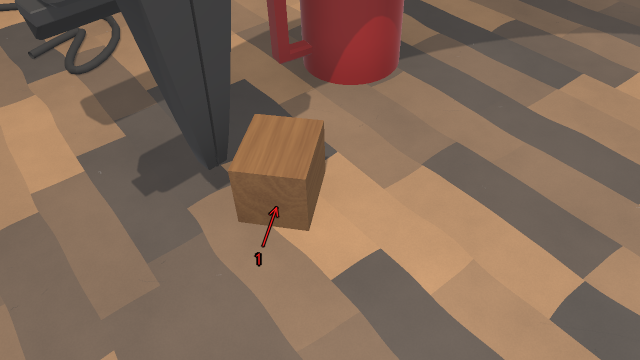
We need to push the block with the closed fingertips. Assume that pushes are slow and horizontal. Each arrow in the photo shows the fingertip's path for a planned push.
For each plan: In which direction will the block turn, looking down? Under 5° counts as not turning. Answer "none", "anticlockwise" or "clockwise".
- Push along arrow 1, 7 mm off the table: none
